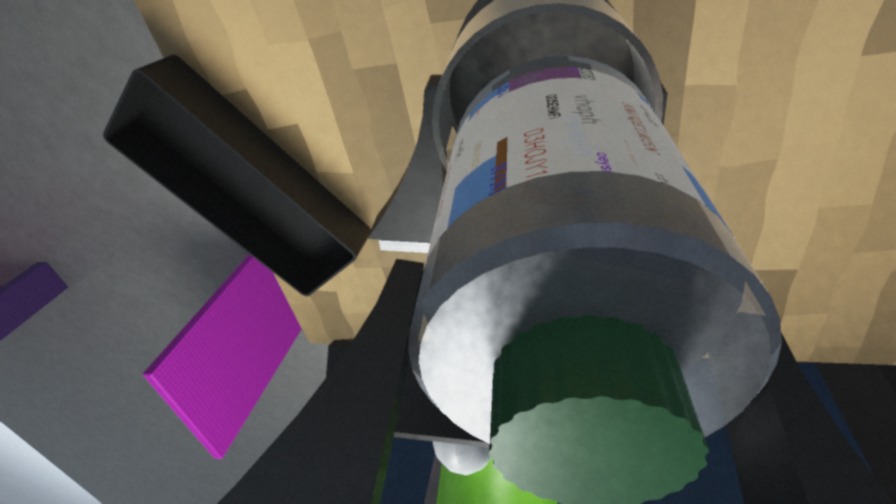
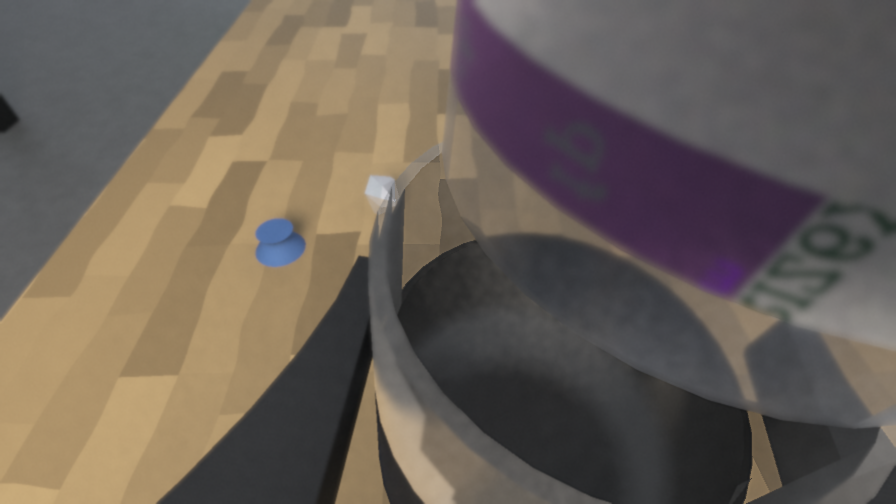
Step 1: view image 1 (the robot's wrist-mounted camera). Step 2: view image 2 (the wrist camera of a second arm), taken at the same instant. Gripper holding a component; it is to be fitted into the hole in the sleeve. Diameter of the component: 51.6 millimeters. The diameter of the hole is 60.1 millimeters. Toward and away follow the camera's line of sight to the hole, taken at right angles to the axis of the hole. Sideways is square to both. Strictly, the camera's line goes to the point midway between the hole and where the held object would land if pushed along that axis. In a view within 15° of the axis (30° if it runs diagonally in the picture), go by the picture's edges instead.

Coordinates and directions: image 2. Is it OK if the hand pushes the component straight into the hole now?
Yes. It's lined up and straight, so push it straight in.
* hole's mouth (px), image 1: x=542, y=127
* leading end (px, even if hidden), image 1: x=551, y=155
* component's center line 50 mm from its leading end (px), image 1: x=568, y=281
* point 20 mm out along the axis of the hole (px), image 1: x=546, y=159
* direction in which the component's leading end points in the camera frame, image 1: [0.12, -0.61, 0.79]
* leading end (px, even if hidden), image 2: x=687, y=186
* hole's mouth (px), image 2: x=620, y=254
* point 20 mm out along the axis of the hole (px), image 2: x=696, y=118
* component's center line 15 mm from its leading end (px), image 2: x=776, y=42
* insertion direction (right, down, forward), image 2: [-0.09, 0.68, 0.73]
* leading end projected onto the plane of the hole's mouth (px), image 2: x=637, y=268
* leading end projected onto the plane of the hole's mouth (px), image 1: x=548, y=133
